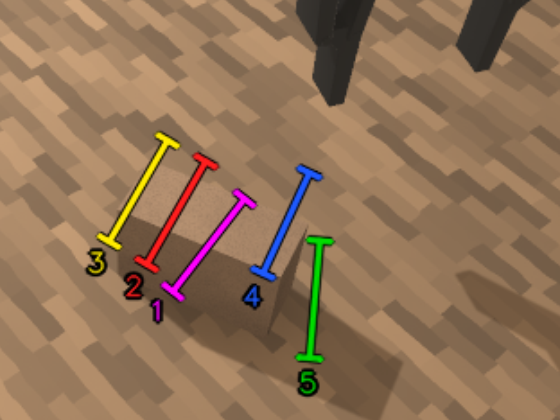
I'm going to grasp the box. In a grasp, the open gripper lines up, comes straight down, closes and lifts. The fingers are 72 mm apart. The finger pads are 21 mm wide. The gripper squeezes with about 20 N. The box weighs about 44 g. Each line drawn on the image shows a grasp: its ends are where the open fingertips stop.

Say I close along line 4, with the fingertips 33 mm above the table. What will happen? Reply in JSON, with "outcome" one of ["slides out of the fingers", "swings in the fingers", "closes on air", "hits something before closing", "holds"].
{"outcome": "hits something before closing"}
